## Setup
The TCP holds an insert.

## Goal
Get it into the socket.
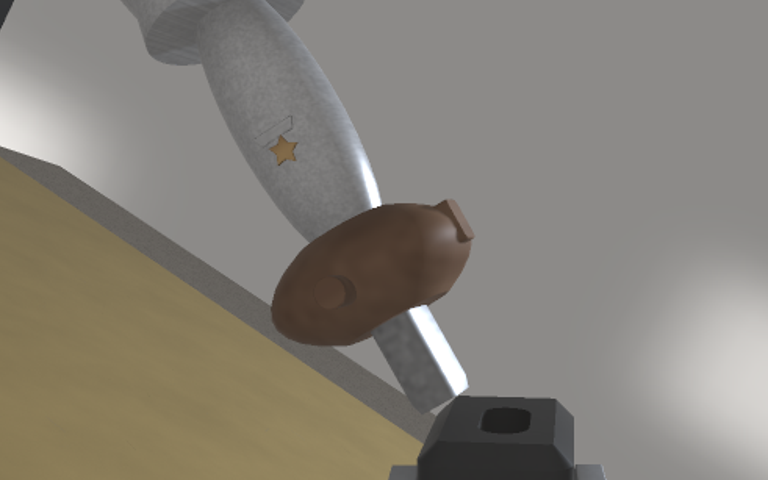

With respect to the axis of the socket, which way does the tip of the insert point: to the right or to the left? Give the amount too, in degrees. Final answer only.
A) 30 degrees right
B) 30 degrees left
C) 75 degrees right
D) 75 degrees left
A
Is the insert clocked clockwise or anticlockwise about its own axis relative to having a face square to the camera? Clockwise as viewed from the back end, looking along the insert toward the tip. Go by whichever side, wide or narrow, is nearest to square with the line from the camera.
Clockwise
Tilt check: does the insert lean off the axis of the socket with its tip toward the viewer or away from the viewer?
Toward
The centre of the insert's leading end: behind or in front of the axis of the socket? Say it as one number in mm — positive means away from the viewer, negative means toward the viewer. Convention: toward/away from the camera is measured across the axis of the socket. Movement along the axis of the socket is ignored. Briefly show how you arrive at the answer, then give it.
Tip at (445, 400), socket at (505, 420)
Gap along the axis ≈ 2.9 mm
Pushed straight in, it lands at (445, 428)
Its miss has a component of 9.2 px toward the viewer
Scale that way ≈ 2.63 px/mm
Offset = 9.2 / 2.63 = 3.5 mm
Final answer: -3.5
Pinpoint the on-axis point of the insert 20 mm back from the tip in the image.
(345, 223)
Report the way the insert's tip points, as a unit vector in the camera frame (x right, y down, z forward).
[0.49, 0.87, 0.01]
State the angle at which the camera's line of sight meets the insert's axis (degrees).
89
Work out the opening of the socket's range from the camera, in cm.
11.5 cm
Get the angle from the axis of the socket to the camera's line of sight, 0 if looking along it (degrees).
75
